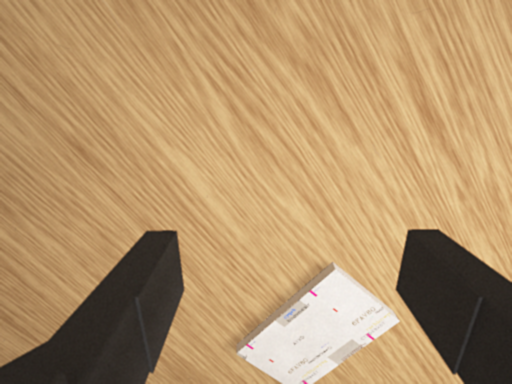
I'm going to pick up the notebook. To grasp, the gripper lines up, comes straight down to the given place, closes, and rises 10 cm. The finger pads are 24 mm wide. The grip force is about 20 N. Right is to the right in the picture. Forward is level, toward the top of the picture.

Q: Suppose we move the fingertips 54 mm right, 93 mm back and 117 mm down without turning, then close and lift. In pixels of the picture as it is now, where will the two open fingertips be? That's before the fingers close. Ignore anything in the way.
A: [291, 273] and [378, 273]

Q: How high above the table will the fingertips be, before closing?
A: 9 mm

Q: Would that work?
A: No
